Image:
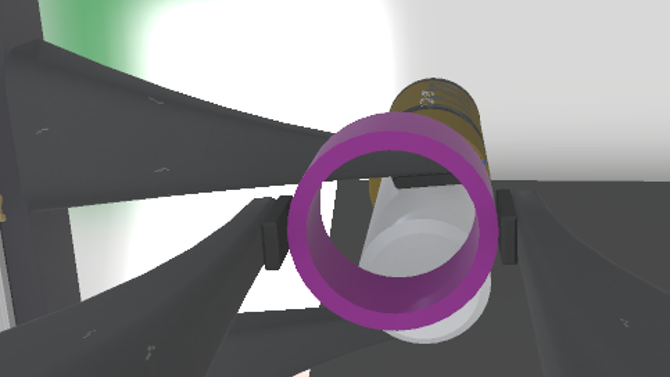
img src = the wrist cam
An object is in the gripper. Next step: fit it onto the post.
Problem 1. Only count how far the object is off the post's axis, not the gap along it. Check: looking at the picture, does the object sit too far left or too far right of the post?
Too far left
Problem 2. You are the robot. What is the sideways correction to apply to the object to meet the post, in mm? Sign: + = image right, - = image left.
+6.3 mm
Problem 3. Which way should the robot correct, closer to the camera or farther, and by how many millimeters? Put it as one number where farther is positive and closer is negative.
+15.2 mm
